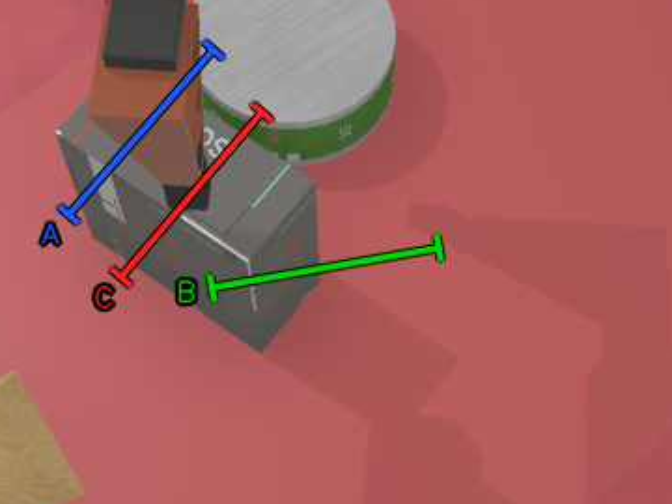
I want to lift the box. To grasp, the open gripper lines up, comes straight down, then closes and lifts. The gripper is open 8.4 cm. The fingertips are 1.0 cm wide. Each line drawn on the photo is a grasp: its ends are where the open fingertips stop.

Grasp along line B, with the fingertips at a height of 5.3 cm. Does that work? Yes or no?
No
